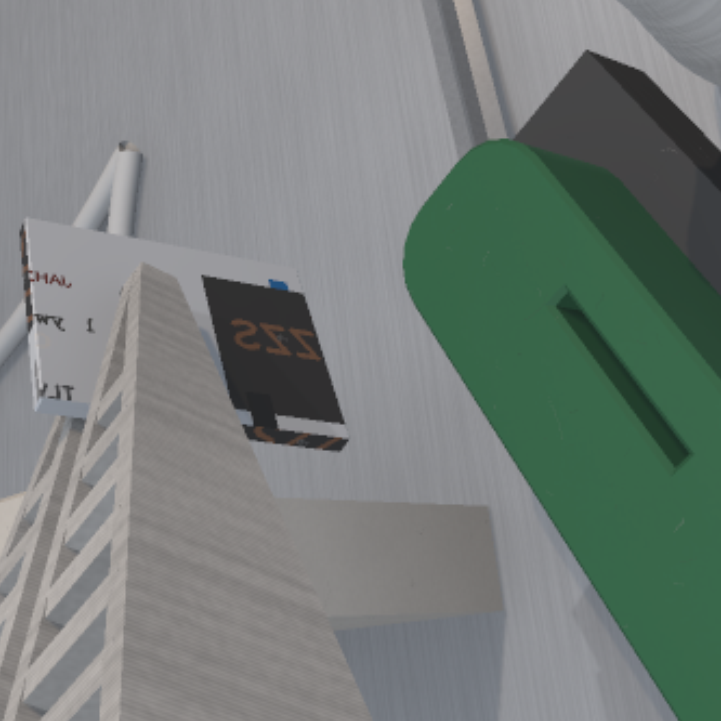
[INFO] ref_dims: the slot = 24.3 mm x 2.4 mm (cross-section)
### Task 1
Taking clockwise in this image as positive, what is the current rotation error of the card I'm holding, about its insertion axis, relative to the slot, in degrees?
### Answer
+1.9°
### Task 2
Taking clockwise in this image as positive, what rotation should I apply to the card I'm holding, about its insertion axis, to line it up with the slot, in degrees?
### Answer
-1.9°
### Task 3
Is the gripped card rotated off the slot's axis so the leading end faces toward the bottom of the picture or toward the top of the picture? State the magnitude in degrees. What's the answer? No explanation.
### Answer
down, 1.4°
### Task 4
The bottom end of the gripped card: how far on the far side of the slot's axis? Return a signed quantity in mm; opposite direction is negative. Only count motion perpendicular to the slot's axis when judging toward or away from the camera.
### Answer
12
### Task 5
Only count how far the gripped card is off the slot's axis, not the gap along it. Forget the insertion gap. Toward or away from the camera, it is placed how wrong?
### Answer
Too far away from the camera
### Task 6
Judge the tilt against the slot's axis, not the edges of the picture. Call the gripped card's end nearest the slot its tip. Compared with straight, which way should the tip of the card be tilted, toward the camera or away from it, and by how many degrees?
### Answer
Away from the camera, 14.0°
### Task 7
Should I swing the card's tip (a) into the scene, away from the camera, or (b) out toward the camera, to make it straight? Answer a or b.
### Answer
a
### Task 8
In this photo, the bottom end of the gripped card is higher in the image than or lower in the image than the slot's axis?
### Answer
lower
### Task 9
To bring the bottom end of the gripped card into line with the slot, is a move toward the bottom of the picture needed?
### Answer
no
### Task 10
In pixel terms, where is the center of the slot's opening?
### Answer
(614, 374)
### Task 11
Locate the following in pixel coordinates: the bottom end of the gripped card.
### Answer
(318, 354)
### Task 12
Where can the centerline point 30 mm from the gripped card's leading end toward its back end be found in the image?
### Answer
(48, 311)
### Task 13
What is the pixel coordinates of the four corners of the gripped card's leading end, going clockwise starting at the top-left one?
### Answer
(297, 268), (351, 439), (341, 452), (289, 281)
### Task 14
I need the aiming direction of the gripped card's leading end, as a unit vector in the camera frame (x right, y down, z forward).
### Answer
[0.91, 0.20, 0.37]
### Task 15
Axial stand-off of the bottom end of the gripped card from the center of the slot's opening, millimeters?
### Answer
35 mm
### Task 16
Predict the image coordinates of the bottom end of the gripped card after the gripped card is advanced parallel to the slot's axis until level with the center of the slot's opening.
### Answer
(528, 381)
